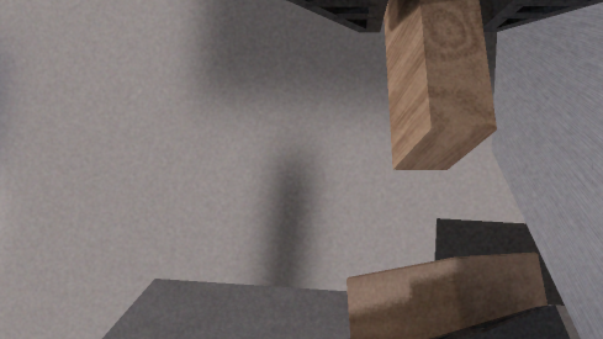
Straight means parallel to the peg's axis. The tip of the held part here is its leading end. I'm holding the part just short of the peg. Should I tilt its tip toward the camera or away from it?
Away from the camera.

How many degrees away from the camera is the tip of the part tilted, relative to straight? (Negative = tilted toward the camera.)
-3°

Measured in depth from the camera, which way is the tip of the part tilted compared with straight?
Toward the camera

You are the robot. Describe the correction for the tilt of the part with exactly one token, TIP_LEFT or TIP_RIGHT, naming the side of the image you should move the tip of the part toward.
TIP_RIGHT

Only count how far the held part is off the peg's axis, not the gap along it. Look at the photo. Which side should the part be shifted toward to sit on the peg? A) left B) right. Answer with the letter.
B
